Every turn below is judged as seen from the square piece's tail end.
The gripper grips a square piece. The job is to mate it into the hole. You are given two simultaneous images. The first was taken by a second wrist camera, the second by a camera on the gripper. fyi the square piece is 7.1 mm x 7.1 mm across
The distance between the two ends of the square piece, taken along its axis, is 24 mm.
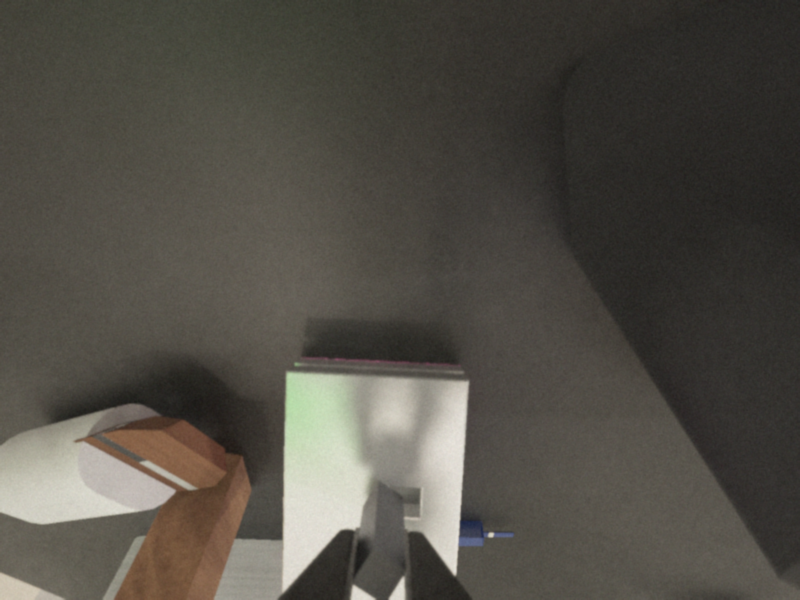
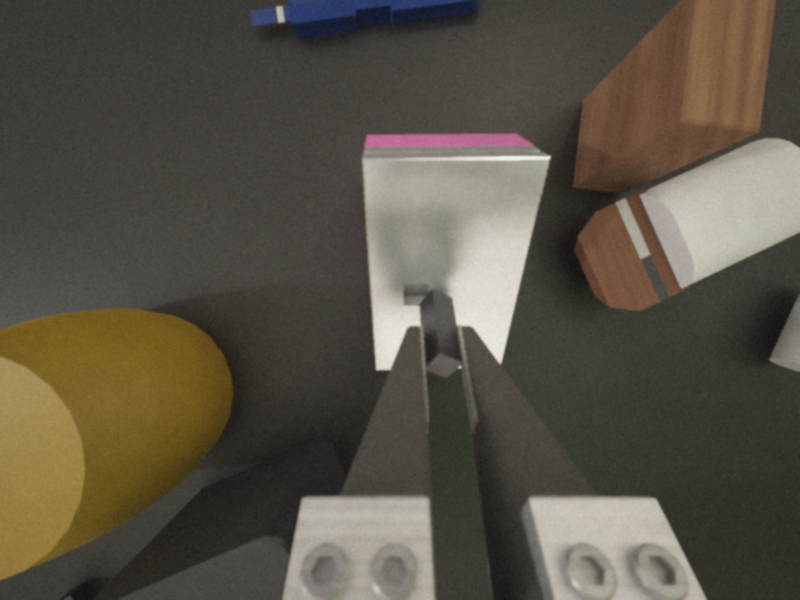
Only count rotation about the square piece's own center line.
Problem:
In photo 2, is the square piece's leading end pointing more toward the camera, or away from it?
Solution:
away
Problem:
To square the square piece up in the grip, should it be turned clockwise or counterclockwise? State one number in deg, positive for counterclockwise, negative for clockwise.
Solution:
+30
